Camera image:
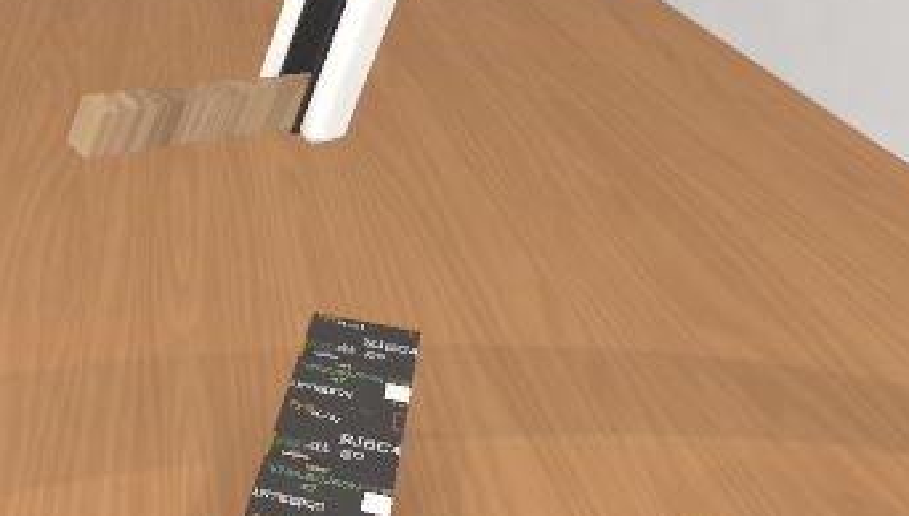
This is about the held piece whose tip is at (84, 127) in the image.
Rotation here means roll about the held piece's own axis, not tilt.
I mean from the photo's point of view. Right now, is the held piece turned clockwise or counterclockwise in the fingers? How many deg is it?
Clockwise, 7°
